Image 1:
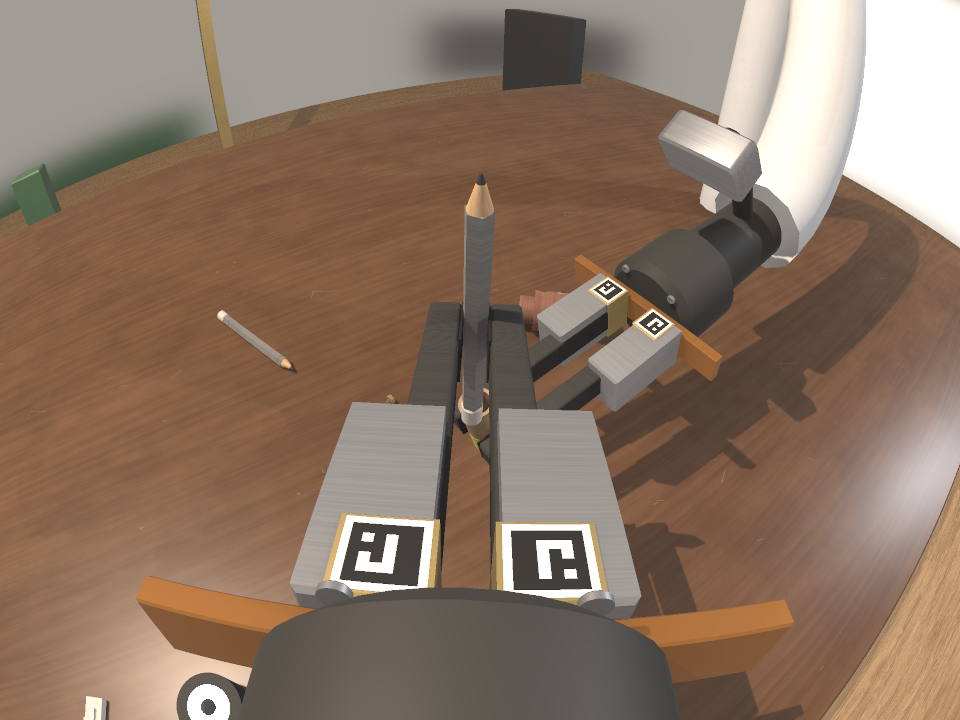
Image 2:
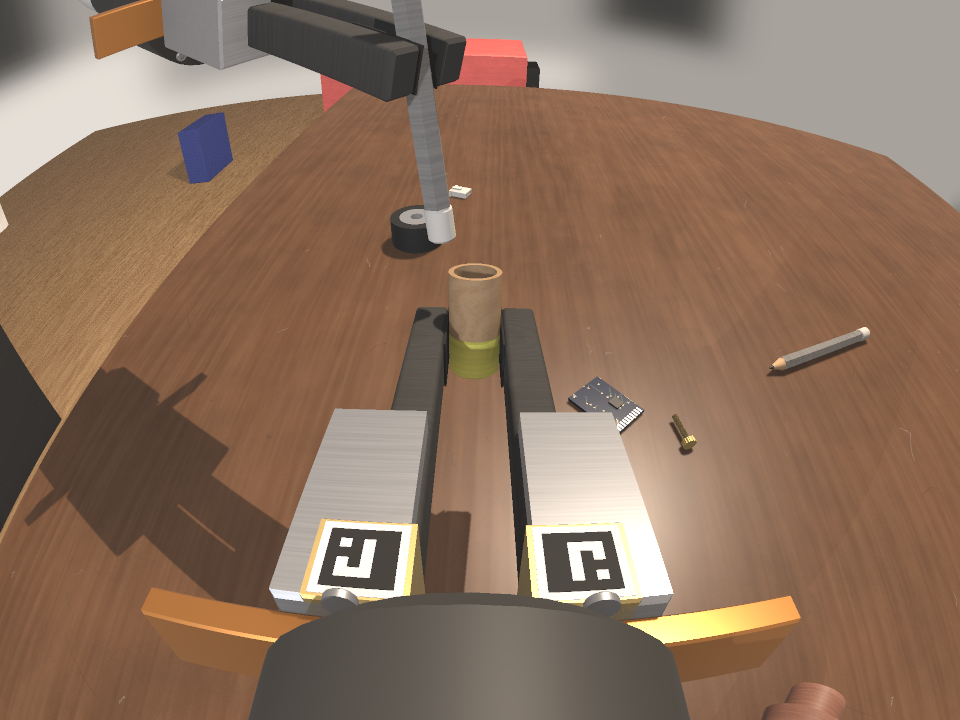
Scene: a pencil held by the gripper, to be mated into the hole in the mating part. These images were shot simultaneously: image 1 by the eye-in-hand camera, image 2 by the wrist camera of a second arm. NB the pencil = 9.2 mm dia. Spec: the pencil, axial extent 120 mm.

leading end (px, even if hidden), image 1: (471, 418)
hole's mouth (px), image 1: (476, 402)
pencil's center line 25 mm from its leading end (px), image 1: (472, 384)
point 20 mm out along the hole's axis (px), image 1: (466, 378)
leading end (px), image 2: (442, 239)
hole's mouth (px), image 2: (475, 271)
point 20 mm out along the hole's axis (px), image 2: (476, 210)
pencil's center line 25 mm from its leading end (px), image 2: (431, 167)
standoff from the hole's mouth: 8.6 mm
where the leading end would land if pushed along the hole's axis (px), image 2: (442, 263)
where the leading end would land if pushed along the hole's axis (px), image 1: (475, 427)
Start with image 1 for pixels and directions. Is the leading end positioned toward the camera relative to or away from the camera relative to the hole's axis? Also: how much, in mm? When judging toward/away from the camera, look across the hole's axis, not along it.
toward, 12.8 mm
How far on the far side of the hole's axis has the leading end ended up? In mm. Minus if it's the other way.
-12.8
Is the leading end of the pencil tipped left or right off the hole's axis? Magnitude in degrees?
left, 12.5°
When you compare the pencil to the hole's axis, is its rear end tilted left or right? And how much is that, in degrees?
right, 12.5°
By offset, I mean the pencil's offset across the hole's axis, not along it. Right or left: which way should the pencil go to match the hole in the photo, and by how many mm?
Right, 4.3 mm
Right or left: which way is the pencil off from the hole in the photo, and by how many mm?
Left, 4.3 mm
